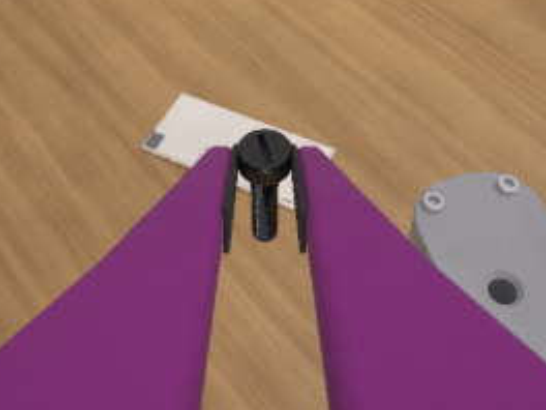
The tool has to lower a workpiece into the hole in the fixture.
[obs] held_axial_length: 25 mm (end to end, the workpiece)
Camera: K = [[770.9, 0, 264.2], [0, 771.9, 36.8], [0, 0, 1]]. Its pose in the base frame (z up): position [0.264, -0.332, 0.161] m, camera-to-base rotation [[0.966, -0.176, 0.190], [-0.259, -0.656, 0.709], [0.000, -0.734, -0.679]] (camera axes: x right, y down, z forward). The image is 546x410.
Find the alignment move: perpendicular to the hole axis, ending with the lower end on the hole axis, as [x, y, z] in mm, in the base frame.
[41.3, -19.0, 0.0]
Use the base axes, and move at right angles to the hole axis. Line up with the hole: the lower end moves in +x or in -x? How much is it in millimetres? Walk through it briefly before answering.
Move right ≈ 45.2 mm, along [0.86, -0.52, 0.00]
Move away from the camera ≈ 5.0 mm, along [0.52, 0.86, 0.00]
x: 45.2 × 0.86 + 5.0 × 0.52 = 41.5 mm
So: +x, 41.5 mm
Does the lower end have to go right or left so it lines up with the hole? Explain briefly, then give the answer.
Lower end at [264, 231], hole at [503, 288]
Gap along the axis ≈ 7.1 mm
Pushed straight in, it lands at [264, 252]
Its miss has a component of 241.9 px left
Scale that way ≈ 5.36 px/mm
Offset = 241.9 / 5.36 = 45.1 mm
So: Right
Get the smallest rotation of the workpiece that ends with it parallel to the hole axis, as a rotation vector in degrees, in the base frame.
[0, 0, 0]
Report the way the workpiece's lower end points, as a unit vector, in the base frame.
[0.00, 0.00, -1.00]
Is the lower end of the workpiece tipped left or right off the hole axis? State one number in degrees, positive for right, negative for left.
0
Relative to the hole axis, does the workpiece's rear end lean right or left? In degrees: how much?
0°
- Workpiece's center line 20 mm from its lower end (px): [264, 165]
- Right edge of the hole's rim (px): [518, 292]
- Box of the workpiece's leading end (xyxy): [251, 220, 277, 242]
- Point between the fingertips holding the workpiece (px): [264, 161]
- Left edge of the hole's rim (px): [489, 284]
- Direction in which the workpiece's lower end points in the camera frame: [0.00, 0.73, 0.68]
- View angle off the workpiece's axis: 33°
